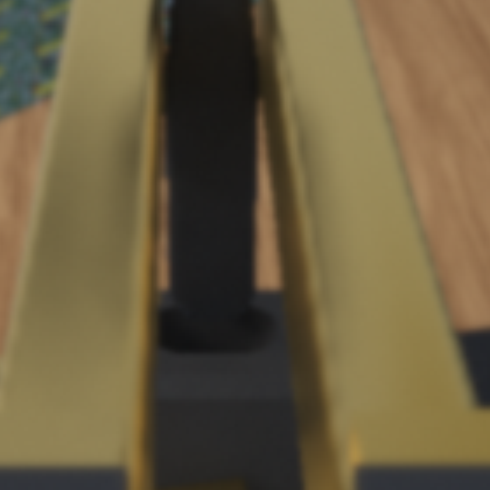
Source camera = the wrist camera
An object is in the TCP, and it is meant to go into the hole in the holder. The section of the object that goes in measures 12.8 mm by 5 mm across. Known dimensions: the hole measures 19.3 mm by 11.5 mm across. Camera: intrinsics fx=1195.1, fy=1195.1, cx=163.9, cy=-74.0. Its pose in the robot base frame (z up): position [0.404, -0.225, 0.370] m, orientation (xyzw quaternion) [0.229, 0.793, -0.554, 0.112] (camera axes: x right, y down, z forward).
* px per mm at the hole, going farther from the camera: 4.2

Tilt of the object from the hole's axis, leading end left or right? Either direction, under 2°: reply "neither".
neither
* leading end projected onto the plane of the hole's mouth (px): (212, 327)

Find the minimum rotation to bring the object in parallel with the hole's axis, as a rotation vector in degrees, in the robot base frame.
[5, -1, 2]

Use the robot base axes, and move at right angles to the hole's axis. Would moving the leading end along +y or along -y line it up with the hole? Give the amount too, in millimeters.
0 mm
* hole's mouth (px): (212, 328)
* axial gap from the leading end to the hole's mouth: 2 mm
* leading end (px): (212, 313)

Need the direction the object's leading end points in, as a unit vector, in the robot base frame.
[0.40, -0.09, -0.91]

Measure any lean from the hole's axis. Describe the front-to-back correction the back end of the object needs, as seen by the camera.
Leaning away from the camera

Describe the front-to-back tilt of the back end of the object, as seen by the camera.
Leaning toward the camera
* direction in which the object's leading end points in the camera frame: [0.02, 0.92, 0.38]
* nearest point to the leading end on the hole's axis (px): (212, 314)
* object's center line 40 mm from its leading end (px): (211, 70)
